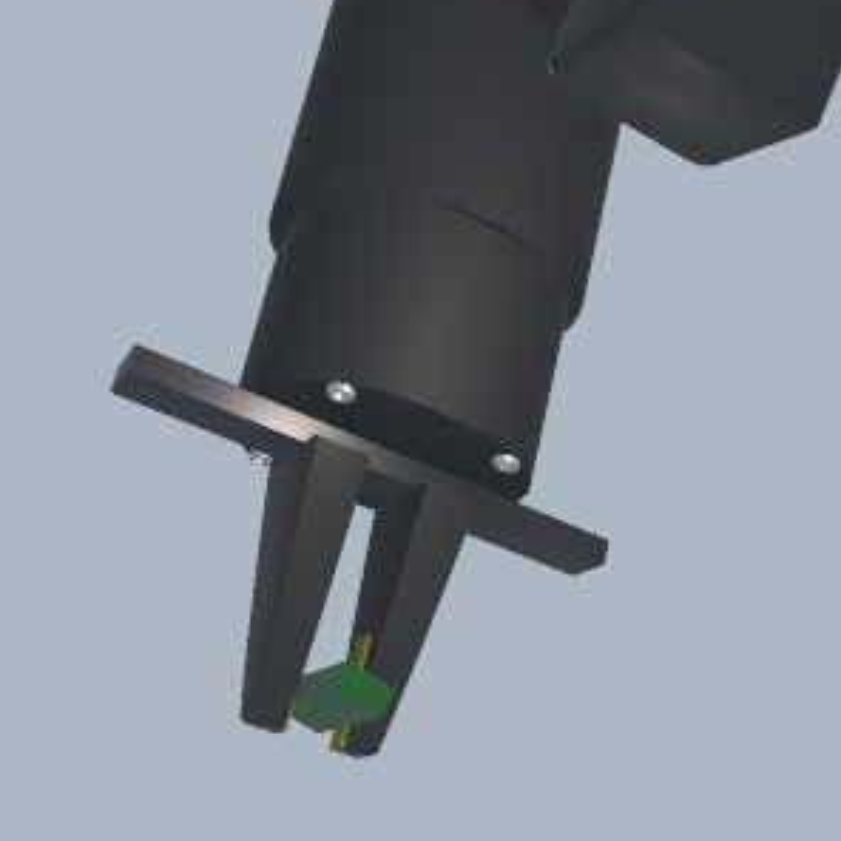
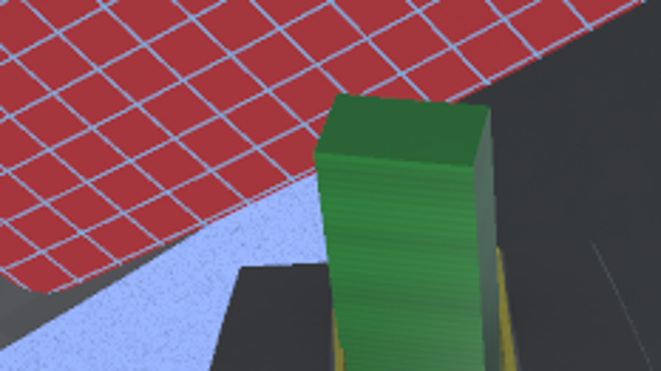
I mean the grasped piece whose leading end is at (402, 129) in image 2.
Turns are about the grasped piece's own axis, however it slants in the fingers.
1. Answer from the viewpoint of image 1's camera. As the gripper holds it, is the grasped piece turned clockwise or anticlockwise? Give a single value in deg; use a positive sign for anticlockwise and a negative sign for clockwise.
-15
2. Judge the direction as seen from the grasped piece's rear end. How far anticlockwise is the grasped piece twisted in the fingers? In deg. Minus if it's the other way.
15
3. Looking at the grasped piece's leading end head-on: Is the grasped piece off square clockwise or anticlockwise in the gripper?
clockwise
